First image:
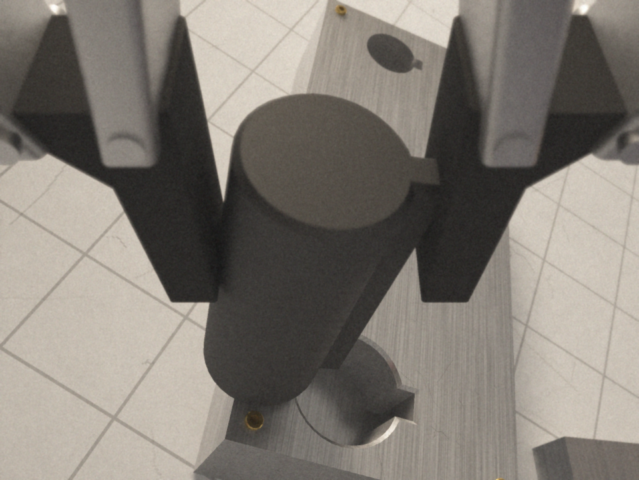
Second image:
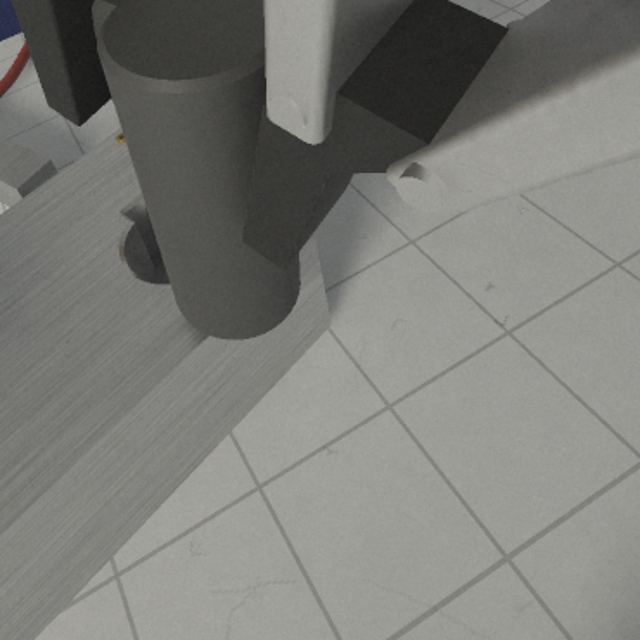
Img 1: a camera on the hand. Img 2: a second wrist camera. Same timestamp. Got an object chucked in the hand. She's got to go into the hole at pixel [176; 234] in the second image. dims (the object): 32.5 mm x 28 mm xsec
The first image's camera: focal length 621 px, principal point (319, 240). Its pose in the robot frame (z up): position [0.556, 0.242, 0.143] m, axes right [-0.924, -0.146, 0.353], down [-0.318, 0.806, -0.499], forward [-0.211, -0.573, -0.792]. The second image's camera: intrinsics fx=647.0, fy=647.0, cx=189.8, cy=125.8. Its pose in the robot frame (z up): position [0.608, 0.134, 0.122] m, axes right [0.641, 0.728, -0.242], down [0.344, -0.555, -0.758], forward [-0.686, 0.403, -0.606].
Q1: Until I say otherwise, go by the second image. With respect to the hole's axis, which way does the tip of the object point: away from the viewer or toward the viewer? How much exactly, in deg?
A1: away, 8 deg
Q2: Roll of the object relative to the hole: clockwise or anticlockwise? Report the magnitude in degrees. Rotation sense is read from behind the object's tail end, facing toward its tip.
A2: anticlockwise, 8 deg
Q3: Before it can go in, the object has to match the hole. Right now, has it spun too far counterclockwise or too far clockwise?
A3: counterclockwise
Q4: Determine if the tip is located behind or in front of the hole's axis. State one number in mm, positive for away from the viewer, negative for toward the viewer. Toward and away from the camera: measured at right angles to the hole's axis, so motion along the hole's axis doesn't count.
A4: -22.1
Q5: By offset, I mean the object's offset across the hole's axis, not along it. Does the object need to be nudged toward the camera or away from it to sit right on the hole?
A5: Away from it
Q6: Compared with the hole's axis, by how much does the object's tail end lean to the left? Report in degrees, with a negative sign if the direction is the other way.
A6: -4
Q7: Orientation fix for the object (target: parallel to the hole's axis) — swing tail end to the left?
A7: yes
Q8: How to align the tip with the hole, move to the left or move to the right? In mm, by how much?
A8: left, 9.4 mm
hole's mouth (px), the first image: (349, 386)
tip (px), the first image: (262, 350)
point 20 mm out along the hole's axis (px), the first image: (384, 358)
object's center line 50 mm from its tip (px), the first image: (300, 236)
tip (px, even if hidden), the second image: (236, 282)
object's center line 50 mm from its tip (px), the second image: (208, 124)
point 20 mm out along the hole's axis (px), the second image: (154, 177)
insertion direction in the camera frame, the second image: [0.24, 0.76, 0.61]
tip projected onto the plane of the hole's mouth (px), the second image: (238, 288)
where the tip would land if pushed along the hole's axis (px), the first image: (259, 353)
